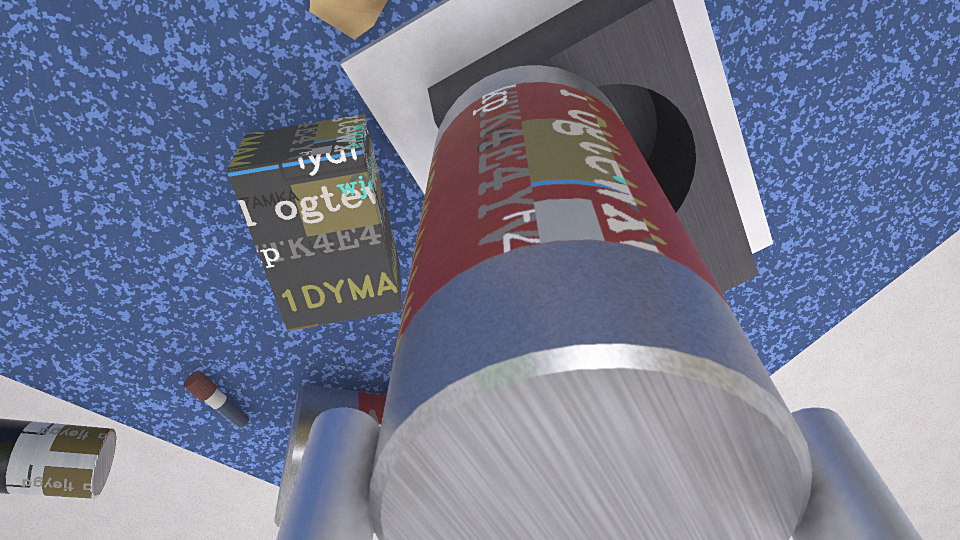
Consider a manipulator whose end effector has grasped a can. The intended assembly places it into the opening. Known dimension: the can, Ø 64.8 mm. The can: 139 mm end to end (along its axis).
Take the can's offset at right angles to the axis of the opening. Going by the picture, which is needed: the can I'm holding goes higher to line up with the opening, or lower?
lower

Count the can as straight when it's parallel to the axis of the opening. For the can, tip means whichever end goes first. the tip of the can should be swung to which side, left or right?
left

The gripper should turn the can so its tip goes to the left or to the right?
So the tip goes to the left.

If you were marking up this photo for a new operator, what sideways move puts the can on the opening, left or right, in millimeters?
Right, 29.7 mm

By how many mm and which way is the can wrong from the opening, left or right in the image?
29.7 mm left
